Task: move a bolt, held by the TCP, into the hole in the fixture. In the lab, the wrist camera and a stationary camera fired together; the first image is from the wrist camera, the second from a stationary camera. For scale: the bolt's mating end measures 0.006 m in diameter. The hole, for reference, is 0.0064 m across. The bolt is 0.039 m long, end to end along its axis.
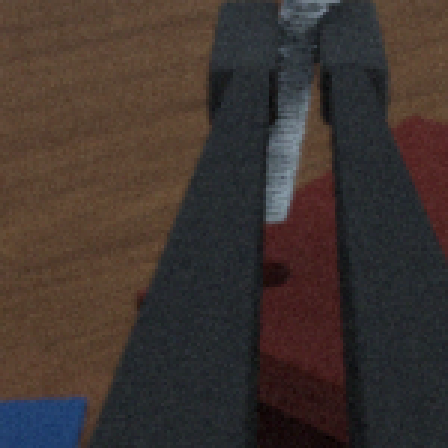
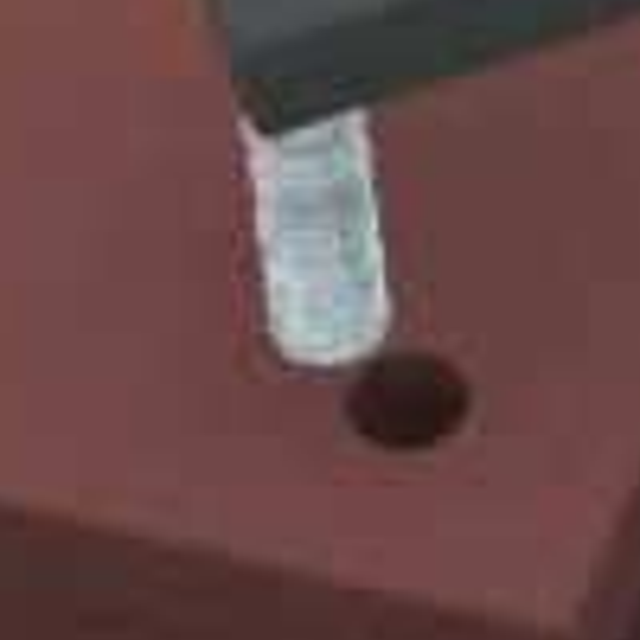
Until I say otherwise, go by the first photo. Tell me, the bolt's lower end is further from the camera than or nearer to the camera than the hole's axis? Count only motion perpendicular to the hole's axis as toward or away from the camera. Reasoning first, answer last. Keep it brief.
The first photo: bottom at (266, 211), hole at (267, 274)
The second photo: bottom at (330, 328), hole at (407, 401)
Let g be the gap along the axis, d the offset away from the first photo's camera, and s the offset to the right in the first photo
s ≈ -0.1 mm
In the first photo it looks 8.2 mm out along the axis: 0.85 g + 0.52 d = 8.2
In the second photo it looks -3.1 mm across the axis (right is positive): -0.99 d - 0.16 s = -3.1
Solving: g = 7.7 mm, d = 3.1 mm
Answer: further

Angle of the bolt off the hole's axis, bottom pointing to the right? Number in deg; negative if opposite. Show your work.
Bottom at (266, 211)
30 mm back along its center line: (302, 13)
If it were straight, that would be at (265, 3)
The difference has a component of 36.7 px to the right
At about 7.66 px/mm, that's 36.7 / 7.66 = 4.8 mm
Its rear end leans asin(4.8 / 30) = 9° that way, so its bottom points to the left
Answer: -9
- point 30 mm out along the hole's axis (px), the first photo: (267, 67)
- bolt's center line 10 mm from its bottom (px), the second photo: (311, 176)
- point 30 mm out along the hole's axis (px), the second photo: (329, 21)
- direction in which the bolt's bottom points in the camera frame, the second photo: [0.07, 0.76, 0.65]
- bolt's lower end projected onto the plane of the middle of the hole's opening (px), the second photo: (350, 422)
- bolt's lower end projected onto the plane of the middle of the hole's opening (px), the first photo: (266, 262)

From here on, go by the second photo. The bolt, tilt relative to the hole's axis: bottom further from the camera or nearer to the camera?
nearer

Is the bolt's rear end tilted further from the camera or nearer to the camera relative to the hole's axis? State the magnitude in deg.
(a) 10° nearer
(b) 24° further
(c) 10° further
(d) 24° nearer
c
